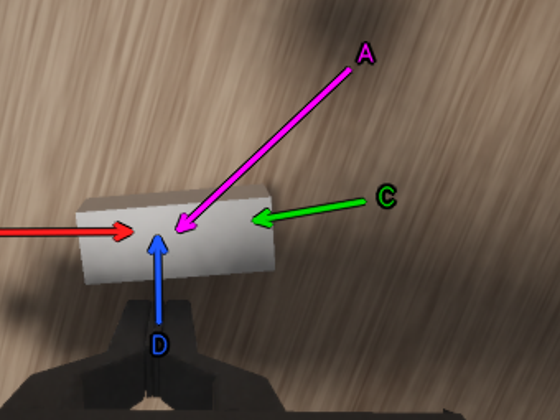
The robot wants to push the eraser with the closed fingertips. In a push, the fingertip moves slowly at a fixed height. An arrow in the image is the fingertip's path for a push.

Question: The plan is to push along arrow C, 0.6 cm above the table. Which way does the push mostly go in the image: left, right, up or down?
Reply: left

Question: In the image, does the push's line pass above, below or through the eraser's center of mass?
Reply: Through it

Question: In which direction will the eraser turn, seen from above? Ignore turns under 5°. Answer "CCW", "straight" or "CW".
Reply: straight
